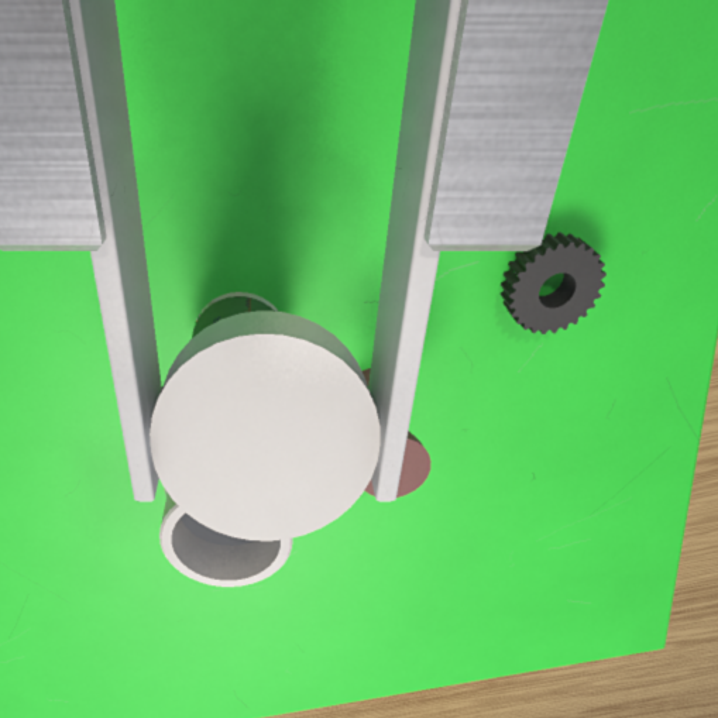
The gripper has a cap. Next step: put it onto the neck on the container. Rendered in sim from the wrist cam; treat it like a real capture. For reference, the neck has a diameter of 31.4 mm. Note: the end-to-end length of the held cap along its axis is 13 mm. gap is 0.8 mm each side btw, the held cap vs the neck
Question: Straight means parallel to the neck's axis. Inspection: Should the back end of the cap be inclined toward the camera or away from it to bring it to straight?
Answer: The back end should be inclined 7° away from the camera.

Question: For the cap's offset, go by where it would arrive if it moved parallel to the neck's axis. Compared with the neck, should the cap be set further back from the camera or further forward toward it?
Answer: Further back

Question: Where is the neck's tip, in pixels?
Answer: (226, 543)

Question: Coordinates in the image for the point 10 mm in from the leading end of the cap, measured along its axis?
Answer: (265, 440)

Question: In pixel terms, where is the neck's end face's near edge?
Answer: (227, 493)

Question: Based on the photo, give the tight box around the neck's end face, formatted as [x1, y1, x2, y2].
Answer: [161, 493, 289, 586]

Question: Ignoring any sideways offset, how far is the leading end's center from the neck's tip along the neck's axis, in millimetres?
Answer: 10.3 mm

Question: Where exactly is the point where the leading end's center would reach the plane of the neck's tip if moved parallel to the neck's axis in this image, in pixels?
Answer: (265, 387)
